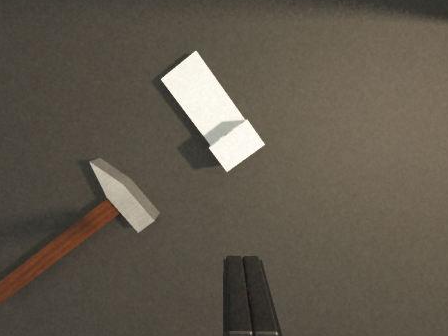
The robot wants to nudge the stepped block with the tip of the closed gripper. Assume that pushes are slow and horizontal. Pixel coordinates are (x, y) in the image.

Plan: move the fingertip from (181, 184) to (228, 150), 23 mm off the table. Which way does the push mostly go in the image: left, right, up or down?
right

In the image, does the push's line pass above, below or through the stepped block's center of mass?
Below it

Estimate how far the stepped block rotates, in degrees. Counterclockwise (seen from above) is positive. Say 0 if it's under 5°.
19
